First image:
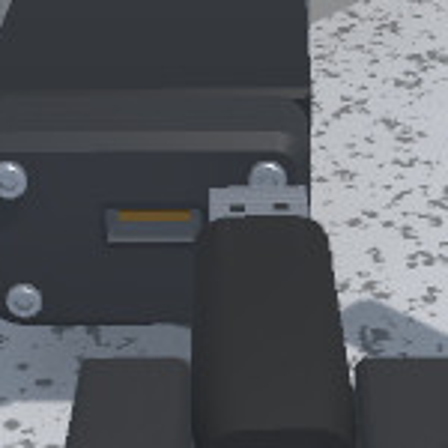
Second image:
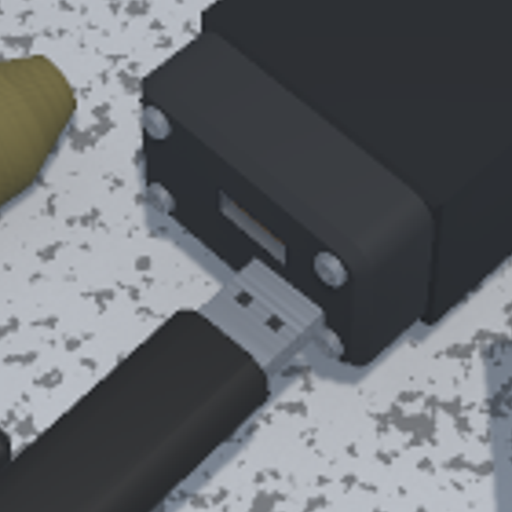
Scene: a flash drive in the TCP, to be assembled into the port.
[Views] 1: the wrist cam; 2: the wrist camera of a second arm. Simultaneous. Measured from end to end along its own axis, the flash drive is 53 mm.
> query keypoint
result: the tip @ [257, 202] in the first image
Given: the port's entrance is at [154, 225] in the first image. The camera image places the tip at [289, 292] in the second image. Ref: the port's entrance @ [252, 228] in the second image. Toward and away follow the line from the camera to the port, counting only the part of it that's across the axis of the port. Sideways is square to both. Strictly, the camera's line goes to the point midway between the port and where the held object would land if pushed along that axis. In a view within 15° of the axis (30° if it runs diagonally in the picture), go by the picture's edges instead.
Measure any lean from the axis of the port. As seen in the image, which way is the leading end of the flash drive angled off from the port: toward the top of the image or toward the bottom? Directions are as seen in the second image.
top

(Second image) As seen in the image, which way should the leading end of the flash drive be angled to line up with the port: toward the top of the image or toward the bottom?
bottom

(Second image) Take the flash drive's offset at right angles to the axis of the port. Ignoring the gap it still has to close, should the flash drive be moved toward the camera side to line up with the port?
No

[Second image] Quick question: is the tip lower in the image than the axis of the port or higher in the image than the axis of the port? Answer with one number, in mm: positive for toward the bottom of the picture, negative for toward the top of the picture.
9.6
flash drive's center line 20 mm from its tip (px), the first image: [263, 284]
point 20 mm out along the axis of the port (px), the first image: [143, 305]
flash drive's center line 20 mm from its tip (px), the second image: [181, 392]
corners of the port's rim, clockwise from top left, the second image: [220, 190], [285, 245], [285, 265], [220, 211]
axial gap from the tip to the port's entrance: 6.8 mm
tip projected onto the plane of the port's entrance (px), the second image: [326, 260]
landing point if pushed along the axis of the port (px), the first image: [258, 177]
